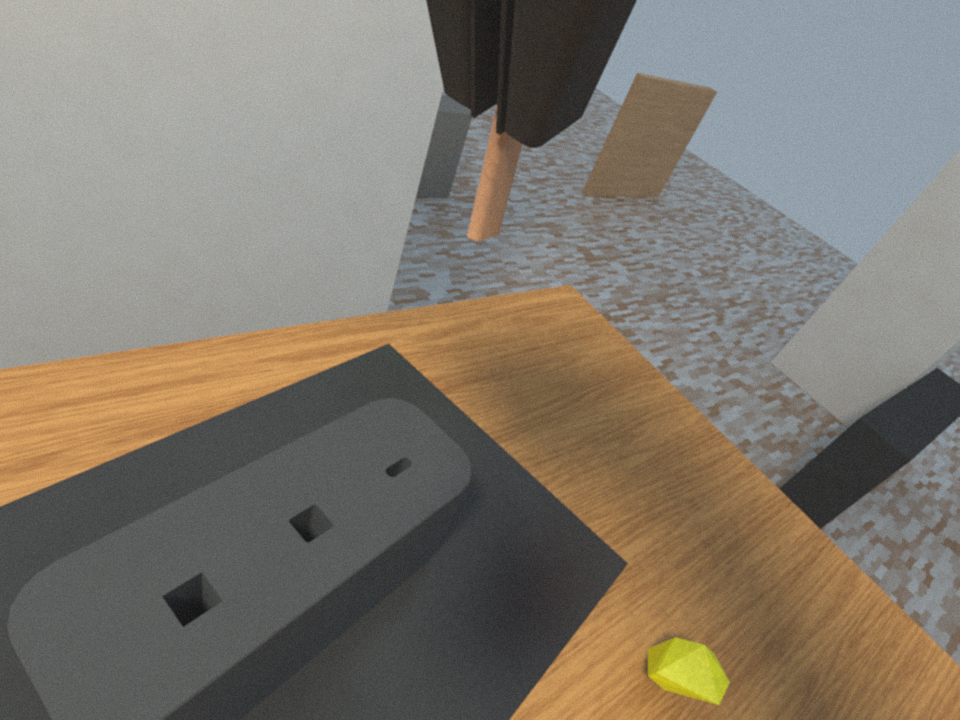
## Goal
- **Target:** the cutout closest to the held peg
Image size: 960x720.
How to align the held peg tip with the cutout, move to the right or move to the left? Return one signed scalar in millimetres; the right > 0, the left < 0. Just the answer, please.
-0.4

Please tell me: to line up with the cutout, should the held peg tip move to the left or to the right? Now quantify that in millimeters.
0.4 mm left

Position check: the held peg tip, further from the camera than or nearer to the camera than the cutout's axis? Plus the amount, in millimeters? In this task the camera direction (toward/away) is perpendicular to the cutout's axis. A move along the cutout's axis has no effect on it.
4.6 mm further

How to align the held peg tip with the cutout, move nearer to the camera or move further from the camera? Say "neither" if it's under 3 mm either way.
nearer

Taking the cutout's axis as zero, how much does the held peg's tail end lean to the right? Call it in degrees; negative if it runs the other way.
-5

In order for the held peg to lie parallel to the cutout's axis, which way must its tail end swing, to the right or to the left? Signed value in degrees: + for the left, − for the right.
-5

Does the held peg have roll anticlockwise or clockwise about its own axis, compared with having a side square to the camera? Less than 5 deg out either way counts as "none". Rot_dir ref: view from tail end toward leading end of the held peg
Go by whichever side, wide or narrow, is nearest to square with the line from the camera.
clockwise

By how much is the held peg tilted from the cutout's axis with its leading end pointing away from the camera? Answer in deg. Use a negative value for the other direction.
-4

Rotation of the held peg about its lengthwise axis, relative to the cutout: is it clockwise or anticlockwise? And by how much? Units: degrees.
1 deg anticlockwise

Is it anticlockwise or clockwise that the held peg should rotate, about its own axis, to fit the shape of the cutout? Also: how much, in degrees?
1 deg clockwise
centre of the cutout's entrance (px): (399, 467)
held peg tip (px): (483, 234)
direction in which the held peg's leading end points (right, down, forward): [-0.23, 0.78, 0.59]
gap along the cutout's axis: 65.0 mm
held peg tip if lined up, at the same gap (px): (476, 245)
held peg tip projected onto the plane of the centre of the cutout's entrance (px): (405, 453)
